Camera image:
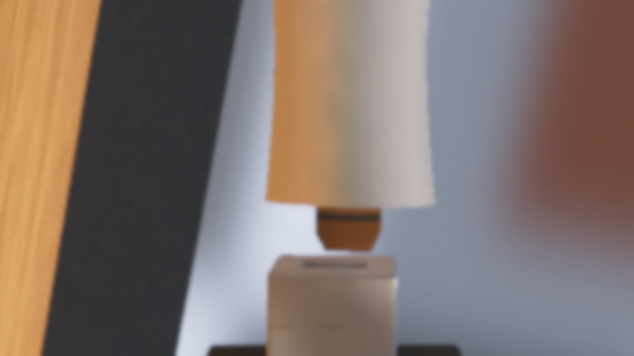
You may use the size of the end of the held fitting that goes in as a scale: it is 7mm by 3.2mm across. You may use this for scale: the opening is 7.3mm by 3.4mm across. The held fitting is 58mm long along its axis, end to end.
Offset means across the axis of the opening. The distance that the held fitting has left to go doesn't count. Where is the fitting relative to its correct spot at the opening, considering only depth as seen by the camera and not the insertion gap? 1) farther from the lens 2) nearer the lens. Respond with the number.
2
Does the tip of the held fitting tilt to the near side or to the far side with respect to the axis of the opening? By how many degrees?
0.0°
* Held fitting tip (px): (348, 249)
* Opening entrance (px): (334, 264)
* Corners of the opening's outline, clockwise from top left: (305, 260), (364, 261), (363, 267), (303, 266)
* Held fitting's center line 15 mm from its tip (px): (349, 113)
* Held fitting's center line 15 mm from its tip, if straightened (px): (349, 113)
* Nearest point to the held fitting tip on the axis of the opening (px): (334, 227)
